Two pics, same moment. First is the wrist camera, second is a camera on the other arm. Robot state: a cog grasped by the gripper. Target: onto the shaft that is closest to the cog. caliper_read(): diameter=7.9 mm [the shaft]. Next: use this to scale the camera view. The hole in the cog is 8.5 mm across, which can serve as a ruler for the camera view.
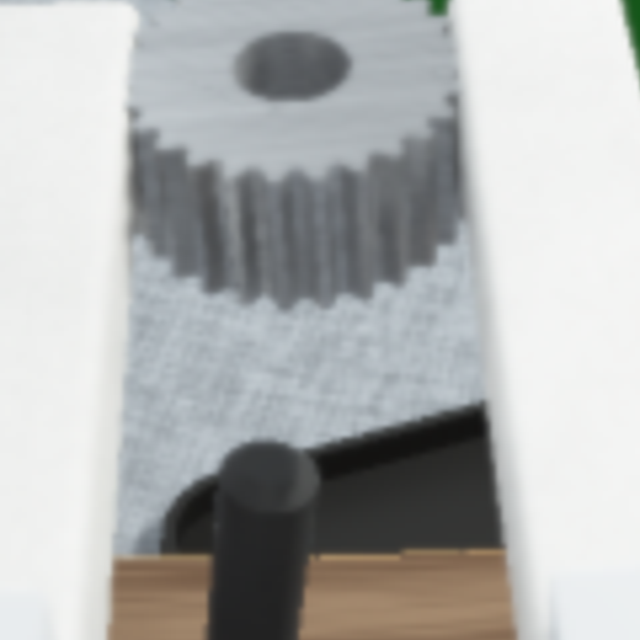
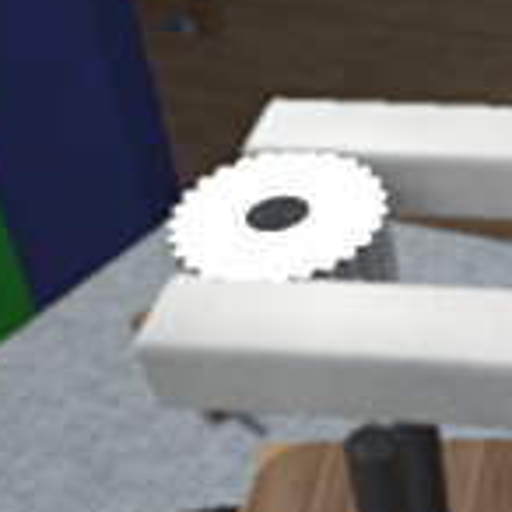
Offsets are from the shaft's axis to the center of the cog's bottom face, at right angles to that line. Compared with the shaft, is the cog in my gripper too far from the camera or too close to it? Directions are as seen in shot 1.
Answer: It's too far from the camera.
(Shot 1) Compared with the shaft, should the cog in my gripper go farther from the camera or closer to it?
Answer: It should go closer to the camera.
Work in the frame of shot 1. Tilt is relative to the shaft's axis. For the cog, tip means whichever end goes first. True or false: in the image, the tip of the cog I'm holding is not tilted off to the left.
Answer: True
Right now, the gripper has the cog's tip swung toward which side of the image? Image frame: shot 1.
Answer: Right
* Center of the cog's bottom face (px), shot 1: (300, 194)
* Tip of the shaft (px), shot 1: (270, 462)
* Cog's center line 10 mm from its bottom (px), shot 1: (293, 88)
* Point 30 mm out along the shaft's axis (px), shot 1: (303, 174)
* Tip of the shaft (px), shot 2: (371, 433)
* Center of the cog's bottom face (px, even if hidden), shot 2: (298, 289)
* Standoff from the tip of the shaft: 23 mm
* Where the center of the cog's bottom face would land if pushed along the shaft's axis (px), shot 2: (325, 428)
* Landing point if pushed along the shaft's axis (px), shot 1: (276, 404)
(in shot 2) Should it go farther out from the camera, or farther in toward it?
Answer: Farther in toward the camera, 3 mm.
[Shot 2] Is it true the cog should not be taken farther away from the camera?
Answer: Yes
